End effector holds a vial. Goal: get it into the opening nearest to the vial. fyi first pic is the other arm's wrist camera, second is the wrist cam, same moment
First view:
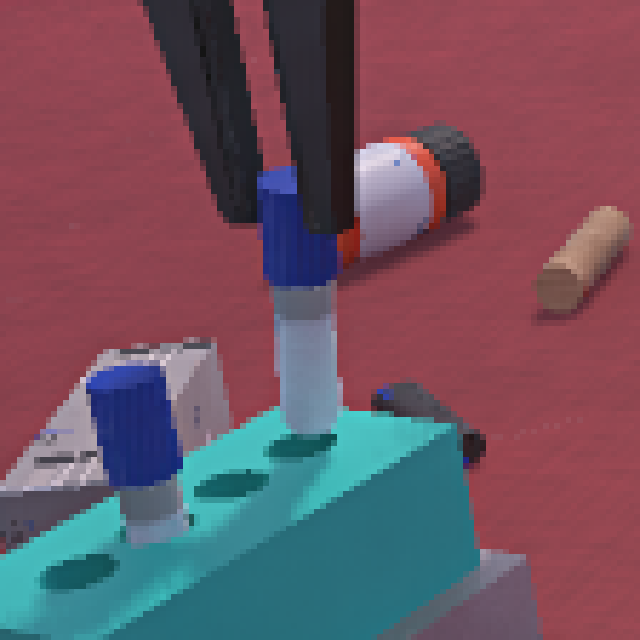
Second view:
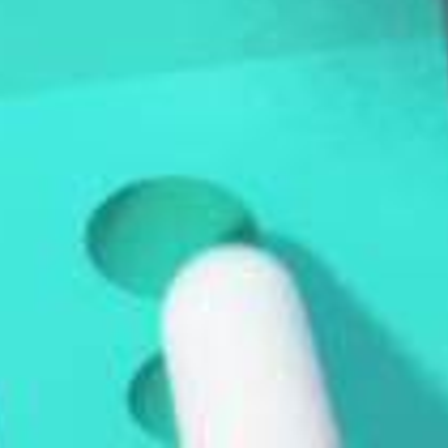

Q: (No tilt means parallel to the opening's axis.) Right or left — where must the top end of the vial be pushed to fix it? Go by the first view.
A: It must be pushed to the left.
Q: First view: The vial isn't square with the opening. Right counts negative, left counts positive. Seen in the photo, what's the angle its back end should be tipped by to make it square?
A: 6°
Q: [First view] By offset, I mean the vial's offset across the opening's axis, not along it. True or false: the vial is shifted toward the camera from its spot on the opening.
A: True
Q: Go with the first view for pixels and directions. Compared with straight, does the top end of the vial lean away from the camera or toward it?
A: toward
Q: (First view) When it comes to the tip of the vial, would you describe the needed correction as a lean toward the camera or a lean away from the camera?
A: Toward
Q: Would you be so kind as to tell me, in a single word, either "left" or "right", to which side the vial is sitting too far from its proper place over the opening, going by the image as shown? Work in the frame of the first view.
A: right
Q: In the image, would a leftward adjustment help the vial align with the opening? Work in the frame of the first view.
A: Yes
